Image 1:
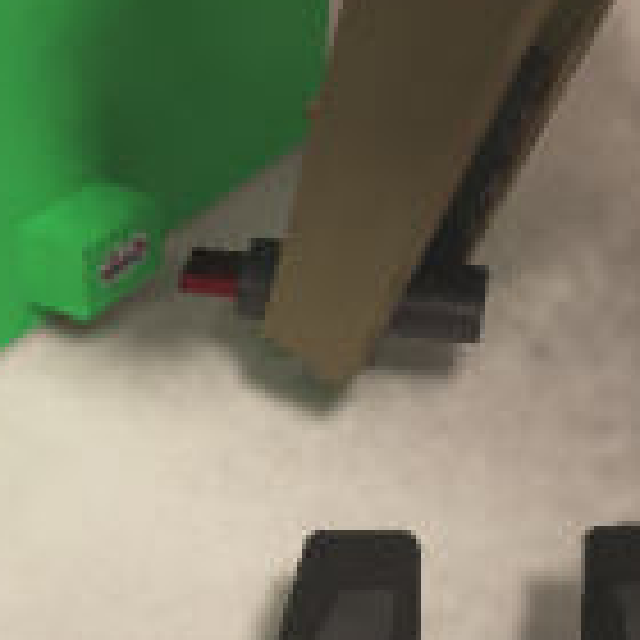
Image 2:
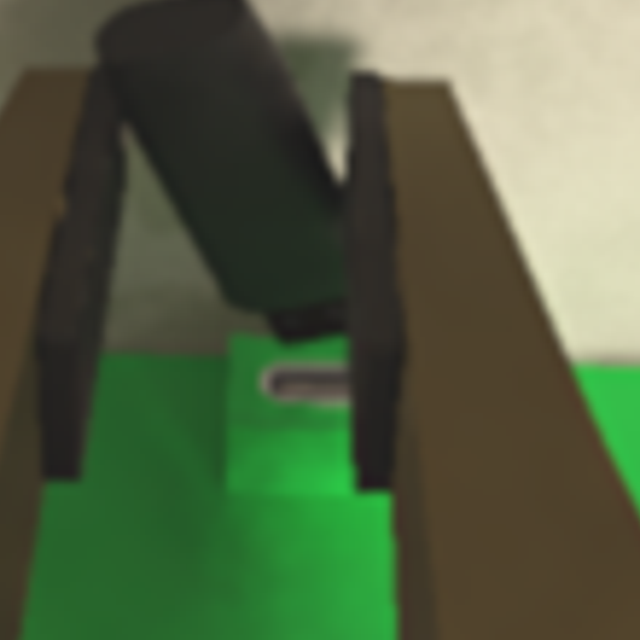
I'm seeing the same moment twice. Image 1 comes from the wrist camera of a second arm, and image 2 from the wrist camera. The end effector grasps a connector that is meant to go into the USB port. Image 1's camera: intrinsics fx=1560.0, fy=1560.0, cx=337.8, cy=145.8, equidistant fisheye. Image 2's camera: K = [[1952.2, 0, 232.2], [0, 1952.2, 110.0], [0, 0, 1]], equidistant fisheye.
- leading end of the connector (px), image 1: (187, 268)
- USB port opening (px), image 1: (124, 258)
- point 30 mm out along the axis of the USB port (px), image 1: (343, 329)
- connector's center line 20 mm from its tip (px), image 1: (357, 289)
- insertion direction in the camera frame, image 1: [-0.87, -0.23, 0.43]
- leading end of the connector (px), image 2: (326, 330)
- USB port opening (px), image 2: (320, 383)
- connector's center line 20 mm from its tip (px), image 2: (241, 164)
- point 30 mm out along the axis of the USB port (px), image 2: (338, 137)
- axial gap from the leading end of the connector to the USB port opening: 9 mm
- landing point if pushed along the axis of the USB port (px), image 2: (321, 397)
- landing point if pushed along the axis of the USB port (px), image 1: (123, 248)
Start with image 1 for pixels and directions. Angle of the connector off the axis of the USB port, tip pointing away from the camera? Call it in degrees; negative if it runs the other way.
-18
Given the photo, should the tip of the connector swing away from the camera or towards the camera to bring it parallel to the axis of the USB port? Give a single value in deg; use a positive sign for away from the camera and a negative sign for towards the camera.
+18
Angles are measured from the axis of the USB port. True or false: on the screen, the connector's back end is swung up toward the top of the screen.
True
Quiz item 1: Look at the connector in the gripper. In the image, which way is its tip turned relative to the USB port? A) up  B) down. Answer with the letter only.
B
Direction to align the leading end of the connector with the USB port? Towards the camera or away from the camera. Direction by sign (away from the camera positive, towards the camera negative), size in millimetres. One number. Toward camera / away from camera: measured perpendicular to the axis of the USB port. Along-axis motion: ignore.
+1
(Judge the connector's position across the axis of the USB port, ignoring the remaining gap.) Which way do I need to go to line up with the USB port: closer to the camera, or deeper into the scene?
Deeper into the scene.
